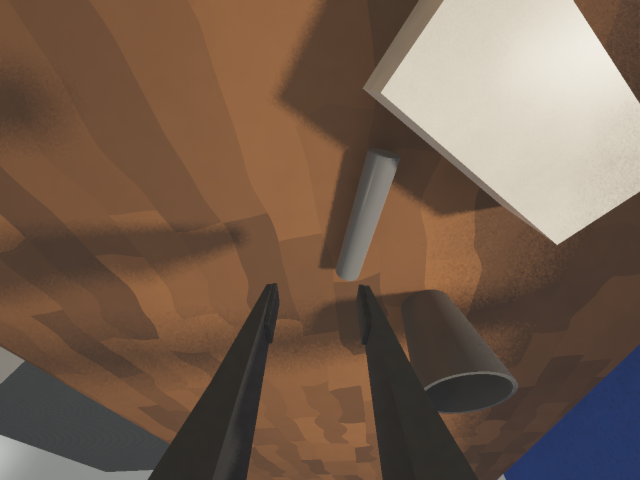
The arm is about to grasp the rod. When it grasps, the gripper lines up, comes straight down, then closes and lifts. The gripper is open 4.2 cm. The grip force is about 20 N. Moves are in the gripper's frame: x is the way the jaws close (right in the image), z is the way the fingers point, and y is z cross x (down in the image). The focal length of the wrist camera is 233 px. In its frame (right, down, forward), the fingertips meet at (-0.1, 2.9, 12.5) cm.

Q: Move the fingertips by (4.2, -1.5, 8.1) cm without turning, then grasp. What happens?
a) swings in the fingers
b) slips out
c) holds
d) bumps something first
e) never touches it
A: c

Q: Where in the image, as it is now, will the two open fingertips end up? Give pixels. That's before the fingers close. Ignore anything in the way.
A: (346, 202) and (400, 203)
